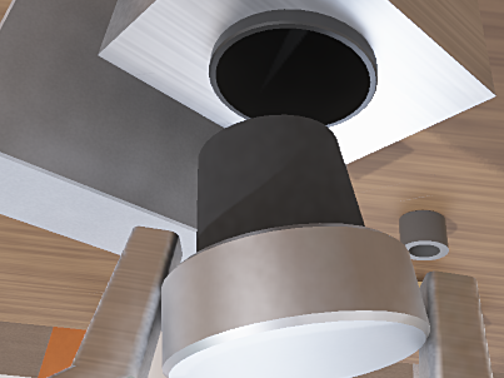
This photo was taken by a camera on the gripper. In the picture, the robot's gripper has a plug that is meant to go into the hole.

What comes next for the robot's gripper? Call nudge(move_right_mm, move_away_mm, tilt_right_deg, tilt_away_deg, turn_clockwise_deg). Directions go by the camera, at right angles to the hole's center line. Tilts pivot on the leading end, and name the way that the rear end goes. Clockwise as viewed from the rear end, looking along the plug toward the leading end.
nudge(3.3, -7.5, -12, 0, 0)
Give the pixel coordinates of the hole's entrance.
(292, 83)
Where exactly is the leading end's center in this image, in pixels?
(269, 156)
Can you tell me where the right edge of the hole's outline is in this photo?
(369, 91)
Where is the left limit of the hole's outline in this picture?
(215, 76)
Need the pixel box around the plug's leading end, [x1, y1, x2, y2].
[198, 114, 338, 191]
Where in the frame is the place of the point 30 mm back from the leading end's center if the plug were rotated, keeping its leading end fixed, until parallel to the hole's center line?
(253, 306)
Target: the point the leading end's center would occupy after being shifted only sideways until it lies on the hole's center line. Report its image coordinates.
(287, 137)
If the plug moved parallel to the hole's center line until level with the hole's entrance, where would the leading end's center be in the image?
(274, 104)
